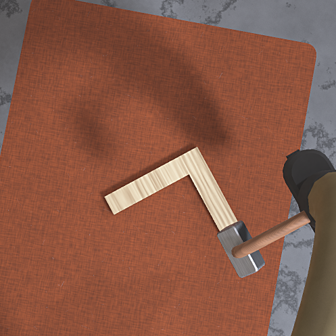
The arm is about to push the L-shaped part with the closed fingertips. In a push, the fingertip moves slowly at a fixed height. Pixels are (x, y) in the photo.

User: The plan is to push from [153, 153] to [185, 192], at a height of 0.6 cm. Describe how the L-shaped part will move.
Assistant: It slides along with almost no turn.
